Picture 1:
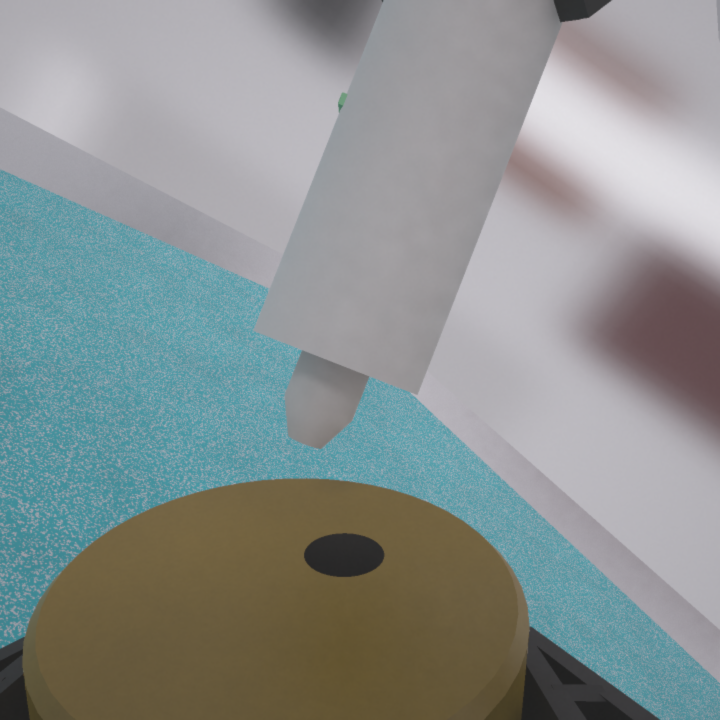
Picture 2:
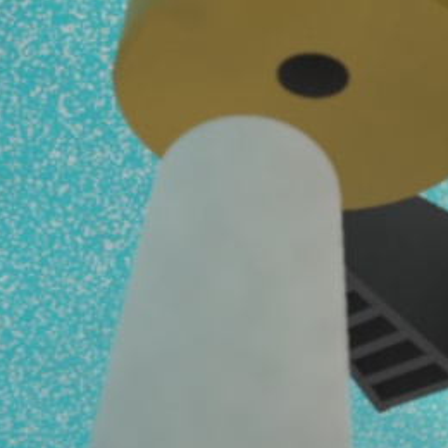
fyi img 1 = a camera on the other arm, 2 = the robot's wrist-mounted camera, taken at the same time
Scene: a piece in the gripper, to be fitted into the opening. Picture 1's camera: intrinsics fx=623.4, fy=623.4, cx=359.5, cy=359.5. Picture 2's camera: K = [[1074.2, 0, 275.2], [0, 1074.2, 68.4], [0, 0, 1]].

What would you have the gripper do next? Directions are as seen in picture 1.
Tilt the piece's back end 21.5° left and 13.9° to the near side, pivoting on its tip. Move the piece 4 mm right and 5 mm to the near side. Then guide it straight in.
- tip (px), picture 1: (304,441)
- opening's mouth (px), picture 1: (344,553)
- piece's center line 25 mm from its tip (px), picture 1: (383,241)
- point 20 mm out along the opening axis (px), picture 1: (345,383)
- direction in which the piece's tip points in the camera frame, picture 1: [-0.36, 0.93, -0.02]
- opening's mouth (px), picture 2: (313,76)
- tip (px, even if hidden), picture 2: (250,153)
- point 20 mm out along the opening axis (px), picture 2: (302,216)
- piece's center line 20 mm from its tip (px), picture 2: (240,253)
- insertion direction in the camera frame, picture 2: [0.08, -0.77, 0.63]
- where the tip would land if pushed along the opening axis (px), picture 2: (259,75)
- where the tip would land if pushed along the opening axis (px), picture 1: (305,532)
